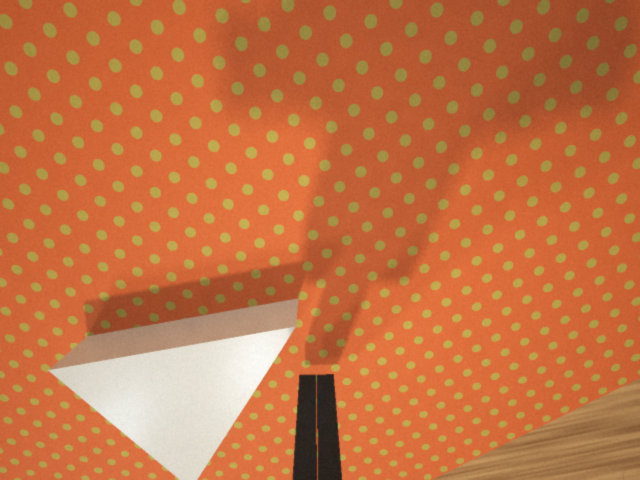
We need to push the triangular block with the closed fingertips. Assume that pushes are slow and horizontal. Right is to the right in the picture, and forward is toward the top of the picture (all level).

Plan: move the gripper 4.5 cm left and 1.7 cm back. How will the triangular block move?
It slides, and turns clockwise by about 20° (seen from above).

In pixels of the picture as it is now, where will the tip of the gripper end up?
[201, 419]

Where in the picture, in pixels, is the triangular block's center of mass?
[188, 381]

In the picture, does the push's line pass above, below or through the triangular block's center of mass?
Below it

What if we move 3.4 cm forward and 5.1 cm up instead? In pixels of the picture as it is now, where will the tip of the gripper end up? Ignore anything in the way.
[317, 438]

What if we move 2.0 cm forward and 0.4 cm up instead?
[316, 345]
